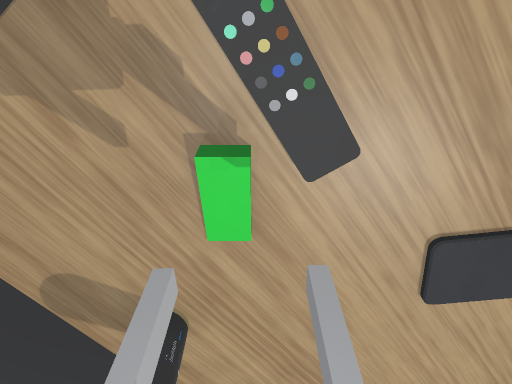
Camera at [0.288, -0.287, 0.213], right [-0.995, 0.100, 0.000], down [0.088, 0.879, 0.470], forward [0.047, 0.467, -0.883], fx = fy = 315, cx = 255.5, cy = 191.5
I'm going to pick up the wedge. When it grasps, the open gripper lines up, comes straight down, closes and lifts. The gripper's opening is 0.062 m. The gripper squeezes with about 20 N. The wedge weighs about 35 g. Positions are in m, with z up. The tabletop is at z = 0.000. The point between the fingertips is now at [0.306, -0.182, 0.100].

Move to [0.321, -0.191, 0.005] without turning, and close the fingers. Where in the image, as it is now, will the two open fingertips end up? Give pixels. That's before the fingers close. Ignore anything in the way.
[181, 179] and [266, 177]

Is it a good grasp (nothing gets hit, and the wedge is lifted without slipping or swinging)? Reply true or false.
true

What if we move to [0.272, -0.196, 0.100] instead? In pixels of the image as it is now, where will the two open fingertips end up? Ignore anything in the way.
[242, 251] and [380, 248]

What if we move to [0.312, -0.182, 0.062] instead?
[179, 234] and [285, 231]
